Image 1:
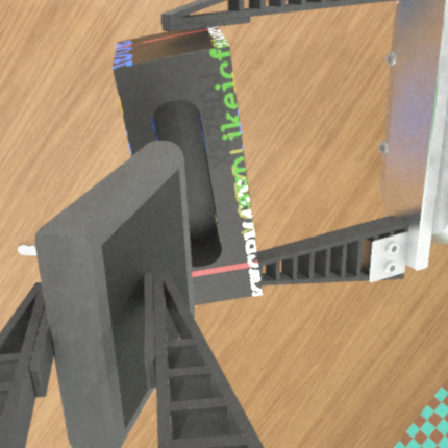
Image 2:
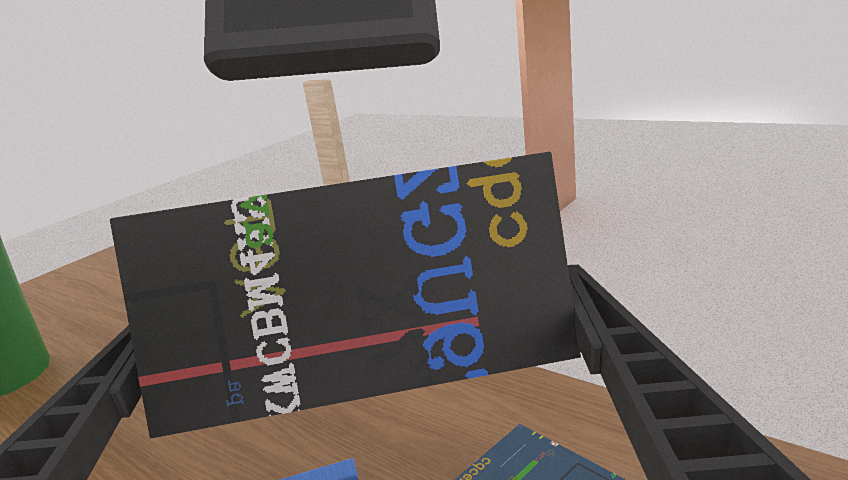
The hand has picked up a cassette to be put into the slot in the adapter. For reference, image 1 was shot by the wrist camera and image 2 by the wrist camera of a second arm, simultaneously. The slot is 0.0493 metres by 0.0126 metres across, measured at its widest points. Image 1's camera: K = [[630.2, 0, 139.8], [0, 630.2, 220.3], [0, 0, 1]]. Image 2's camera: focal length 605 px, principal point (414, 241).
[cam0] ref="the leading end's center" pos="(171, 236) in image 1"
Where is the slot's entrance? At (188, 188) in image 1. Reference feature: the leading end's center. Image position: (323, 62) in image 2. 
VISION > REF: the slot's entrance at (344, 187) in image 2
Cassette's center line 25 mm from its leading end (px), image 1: (131, 285)
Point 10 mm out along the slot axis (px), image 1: (191, 204)
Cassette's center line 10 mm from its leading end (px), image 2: (321, 19)
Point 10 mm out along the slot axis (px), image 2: (336, 135)
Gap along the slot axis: 0.0255 m
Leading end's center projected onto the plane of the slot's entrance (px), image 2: (344, 189)
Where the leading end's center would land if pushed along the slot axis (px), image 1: (167, 192)

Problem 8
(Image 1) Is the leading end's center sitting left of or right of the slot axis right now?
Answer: Left

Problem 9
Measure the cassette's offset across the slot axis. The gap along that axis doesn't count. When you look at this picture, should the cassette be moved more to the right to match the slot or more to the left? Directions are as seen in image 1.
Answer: right

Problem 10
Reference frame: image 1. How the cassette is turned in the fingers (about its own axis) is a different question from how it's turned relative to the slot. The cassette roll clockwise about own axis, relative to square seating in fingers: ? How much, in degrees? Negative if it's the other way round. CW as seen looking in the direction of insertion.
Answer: +1

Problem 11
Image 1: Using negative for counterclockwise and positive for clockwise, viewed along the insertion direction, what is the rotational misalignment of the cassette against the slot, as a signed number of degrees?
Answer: +5°

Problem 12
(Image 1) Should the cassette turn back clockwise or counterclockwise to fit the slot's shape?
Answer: counterclockwise

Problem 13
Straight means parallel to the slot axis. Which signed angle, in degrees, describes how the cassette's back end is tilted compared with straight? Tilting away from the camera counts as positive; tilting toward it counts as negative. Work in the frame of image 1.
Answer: -5°

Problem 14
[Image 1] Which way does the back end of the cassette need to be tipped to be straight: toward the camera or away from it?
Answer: The back end needs to be tipped away from the camera.

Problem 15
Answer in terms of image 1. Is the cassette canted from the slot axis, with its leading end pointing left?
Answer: No

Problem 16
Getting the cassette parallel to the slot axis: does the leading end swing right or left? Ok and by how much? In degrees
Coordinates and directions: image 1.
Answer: 20 degrees left

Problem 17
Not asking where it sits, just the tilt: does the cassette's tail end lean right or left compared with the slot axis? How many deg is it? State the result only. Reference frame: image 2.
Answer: 6 degrees right

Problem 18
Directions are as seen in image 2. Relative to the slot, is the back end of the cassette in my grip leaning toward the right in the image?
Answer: Yes
